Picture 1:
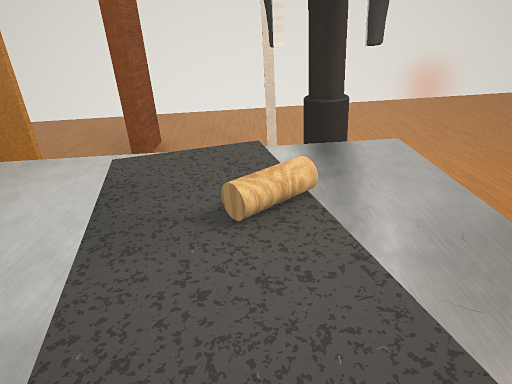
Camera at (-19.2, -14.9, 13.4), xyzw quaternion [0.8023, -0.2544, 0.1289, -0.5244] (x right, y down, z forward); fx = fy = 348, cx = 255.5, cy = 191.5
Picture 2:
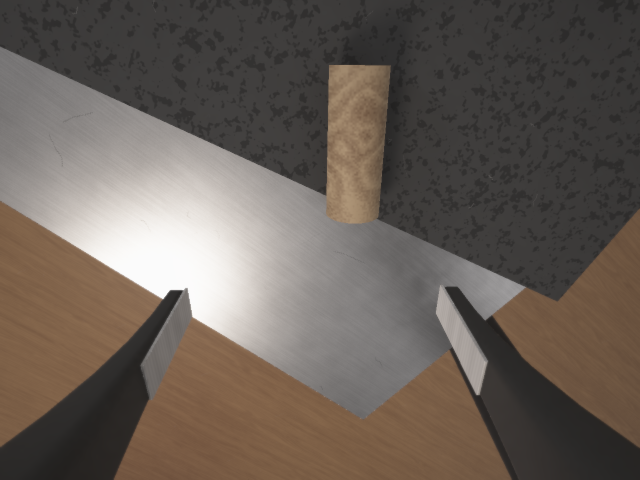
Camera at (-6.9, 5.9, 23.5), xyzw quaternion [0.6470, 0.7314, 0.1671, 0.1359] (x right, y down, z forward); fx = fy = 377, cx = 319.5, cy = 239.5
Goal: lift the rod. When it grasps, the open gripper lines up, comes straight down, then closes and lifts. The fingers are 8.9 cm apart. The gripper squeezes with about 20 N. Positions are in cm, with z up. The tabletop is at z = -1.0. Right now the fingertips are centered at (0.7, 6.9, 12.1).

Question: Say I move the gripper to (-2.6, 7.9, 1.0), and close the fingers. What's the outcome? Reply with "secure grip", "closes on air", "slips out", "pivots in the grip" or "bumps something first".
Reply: secure grip
